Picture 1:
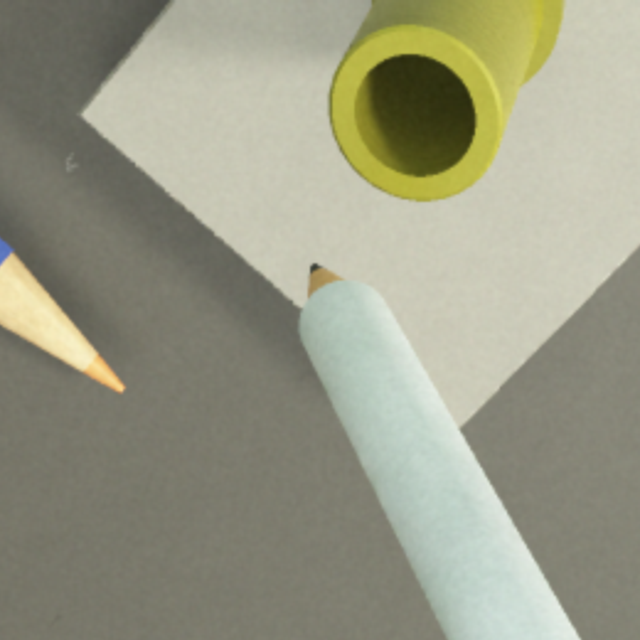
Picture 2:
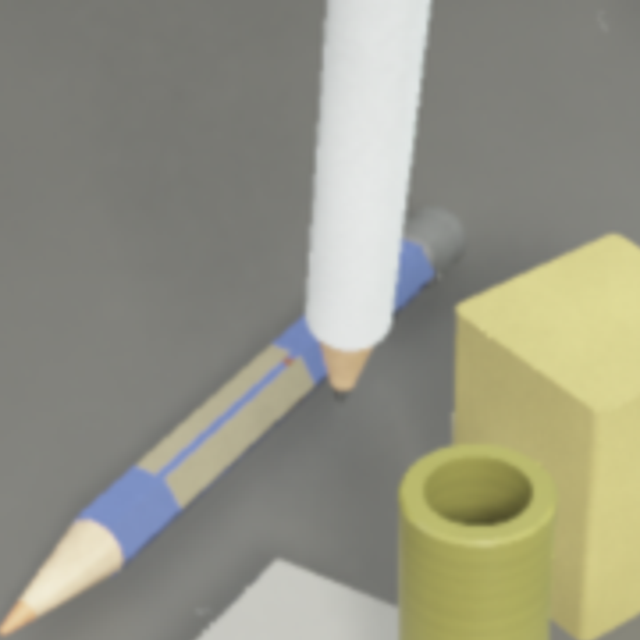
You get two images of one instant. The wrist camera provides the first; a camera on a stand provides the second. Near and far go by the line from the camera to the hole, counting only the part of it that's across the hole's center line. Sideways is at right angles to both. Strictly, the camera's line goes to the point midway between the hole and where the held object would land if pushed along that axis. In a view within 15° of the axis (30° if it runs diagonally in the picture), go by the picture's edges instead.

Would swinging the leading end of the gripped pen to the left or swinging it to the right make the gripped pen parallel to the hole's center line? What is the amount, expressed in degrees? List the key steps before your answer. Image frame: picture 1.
Leading end at (314, 267)
50 mm back along its center line: (427, 480)
If it were straight, that would be at (208, 488)
The difference has a component of 194.6 px to the right
At about 12.97 px/mm, that's 194.6 / 12.97 = 15.0 mm
Its tail end leans asin(15.0 / 50) = 17° that way, so its leading end points to the left
So: 17° right
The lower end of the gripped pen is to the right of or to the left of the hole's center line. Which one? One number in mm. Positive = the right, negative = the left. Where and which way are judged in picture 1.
-2.4
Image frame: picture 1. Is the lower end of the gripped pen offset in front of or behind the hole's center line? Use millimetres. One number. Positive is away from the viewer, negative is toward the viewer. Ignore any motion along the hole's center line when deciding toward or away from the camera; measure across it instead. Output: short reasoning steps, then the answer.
Picture 1: leading end at (314, 267), hole at (415, 116)
Picture 2: leading end at (340, 400), hole at (478, 491)
Let g be the gap along the axis, d the offset away from picture 1's camera, and s the offset to the right in picture 1
s ≈ -2.4 mm
In picture 1 it looks 16.8 mm out along the axis: 0.32 g + 0.95 d + 0.01 s = 16.8
In picture 2 it looks 9.0 mm out along the axis: 0.77 g + 0.14 d - 0.62 s = 9.0
Solving: g = 7.0 mm, d = 15.4 mm
So: 15.4
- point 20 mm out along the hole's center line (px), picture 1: (384, 184)
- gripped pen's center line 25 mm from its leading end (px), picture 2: (354, 255)
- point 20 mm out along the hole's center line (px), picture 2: (482, 334)
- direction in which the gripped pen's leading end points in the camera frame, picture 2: [-0.11, 0.50, 0.86]
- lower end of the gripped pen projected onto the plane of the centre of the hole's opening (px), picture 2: (341, 451)
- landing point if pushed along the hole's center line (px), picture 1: (326, 243)
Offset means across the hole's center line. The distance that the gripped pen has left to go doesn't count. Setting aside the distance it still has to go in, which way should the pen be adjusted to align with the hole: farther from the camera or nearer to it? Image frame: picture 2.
Nearer
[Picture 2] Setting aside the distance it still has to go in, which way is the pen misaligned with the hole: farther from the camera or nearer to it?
Farther
